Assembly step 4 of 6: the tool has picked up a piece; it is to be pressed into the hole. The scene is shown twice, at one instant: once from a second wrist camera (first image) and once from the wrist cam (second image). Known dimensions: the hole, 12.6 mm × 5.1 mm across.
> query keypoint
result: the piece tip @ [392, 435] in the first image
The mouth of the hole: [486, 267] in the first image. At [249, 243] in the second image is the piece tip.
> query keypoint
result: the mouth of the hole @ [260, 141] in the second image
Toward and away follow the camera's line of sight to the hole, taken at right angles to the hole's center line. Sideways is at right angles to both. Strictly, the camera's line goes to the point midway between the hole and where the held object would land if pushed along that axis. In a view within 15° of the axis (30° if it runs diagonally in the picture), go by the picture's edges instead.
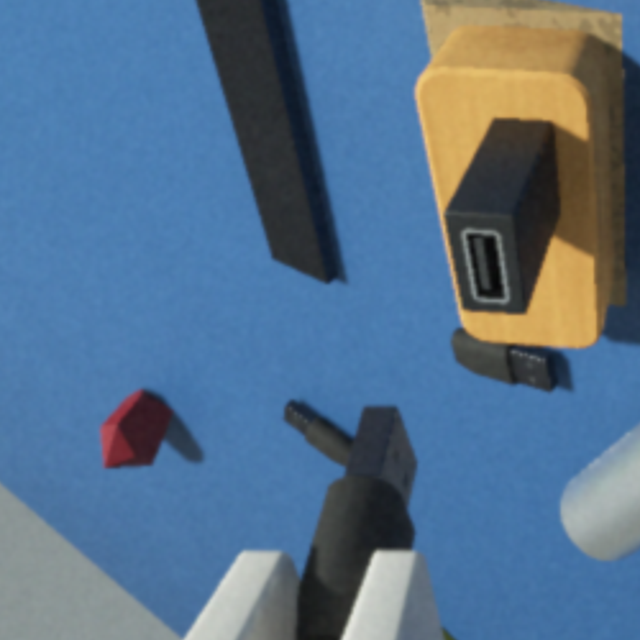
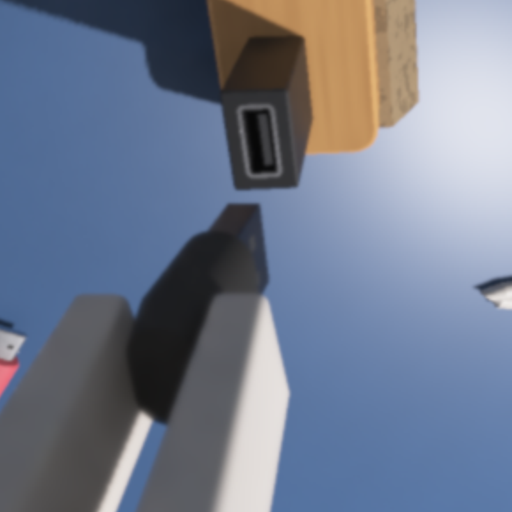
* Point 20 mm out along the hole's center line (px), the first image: [453, 344]
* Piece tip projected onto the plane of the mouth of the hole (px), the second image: [280, 135]
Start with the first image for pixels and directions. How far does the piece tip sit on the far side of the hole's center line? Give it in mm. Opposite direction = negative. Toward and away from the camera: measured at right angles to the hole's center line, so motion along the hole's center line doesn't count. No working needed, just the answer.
2.6
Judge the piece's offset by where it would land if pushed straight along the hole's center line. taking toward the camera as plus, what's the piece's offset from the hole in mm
-2.6 mm
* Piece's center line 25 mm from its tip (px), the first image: [350, 602]
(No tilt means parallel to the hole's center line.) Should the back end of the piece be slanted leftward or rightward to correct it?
It should be slanted leftward.
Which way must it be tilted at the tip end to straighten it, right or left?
right
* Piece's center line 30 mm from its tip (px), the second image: [171, 367]
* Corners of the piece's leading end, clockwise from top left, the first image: [362, 404], [398, 404], [418, 462], [386, 462]
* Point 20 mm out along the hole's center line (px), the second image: [242, 192]
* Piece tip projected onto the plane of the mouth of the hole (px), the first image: [465, 271]
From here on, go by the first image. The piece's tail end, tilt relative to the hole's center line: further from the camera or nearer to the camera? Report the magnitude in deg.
Further, 1°
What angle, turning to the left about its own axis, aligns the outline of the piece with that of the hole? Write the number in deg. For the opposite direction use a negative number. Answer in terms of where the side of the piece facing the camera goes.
0
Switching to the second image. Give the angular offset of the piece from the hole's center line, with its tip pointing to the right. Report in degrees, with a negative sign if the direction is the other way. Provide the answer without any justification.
8
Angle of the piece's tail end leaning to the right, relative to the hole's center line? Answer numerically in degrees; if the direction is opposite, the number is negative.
-8
